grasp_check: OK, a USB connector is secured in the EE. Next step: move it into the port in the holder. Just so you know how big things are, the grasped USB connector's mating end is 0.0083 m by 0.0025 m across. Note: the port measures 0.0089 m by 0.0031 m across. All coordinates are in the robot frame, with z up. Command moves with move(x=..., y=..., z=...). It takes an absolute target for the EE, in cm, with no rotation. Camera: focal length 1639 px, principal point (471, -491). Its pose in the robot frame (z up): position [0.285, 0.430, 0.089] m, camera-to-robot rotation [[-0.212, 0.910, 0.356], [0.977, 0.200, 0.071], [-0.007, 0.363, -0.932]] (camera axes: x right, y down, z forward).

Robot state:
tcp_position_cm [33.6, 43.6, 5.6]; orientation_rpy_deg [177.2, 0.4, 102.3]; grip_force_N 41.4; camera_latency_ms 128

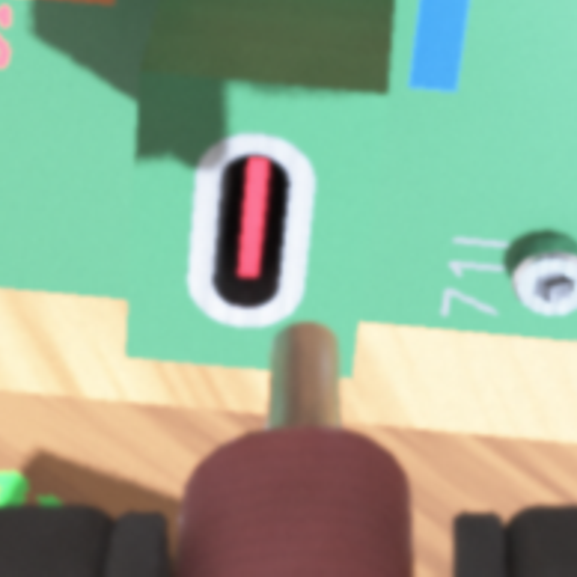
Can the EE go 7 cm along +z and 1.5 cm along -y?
move(x=33.6, y=42.1, z=12.6)
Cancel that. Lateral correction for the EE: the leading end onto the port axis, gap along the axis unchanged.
move(x=33.9, y=43.3, z=5.6)
